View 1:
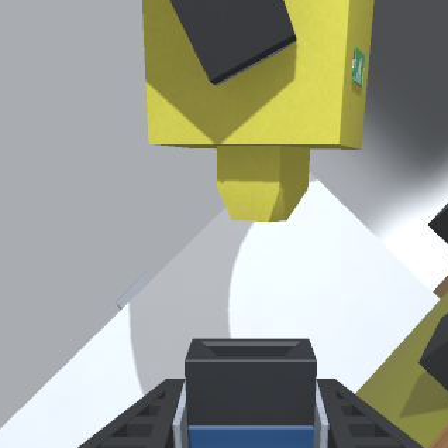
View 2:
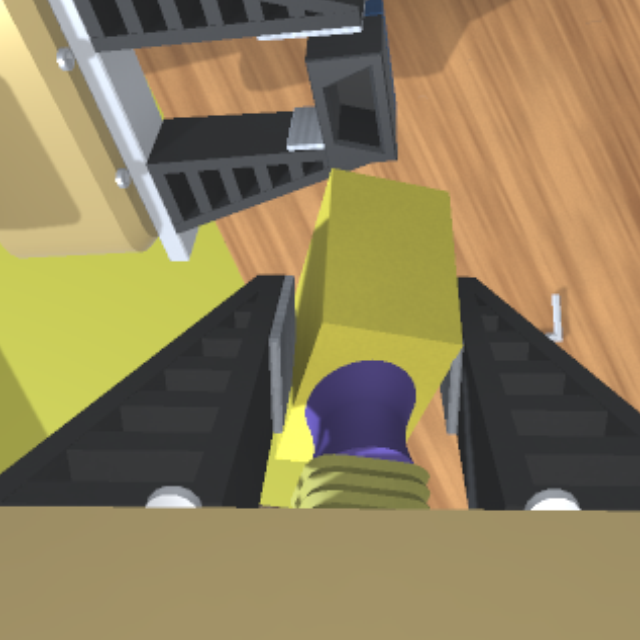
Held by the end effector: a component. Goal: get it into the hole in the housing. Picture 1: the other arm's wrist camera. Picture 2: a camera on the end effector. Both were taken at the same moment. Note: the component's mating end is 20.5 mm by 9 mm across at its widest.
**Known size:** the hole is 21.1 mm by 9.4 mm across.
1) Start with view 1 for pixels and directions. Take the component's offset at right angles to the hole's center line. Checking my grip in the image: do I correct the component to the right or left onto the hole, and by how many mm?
Left, 0.9 mm
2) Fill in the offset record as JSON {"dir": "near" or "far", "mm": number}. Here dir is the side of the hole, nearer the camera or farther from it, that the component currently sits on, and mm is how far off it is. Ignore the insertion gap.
{"dir": "far", "mm": 2.6}
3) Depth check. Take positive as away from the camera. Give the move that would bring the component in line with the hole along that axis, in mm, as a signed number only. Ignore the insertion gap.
-2.6
